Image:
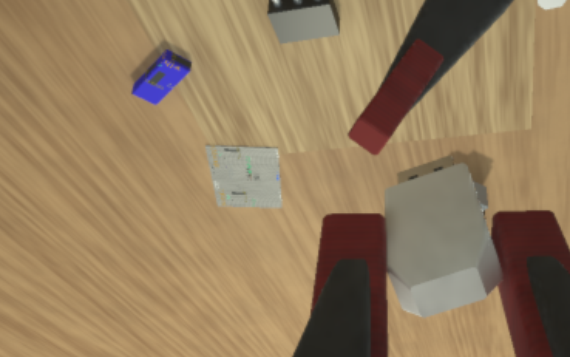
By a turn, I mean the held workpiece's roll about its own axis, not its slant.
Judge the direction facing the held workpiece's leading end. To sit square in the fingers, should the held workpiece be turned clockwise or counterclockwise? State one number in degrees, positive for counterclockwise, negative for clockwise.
19
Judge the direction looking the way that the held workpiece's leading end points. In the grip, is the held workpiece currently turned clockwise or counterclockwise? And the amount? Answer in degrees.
Counterclockwise, 19°
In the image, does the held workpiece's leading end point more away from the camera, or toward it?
Away
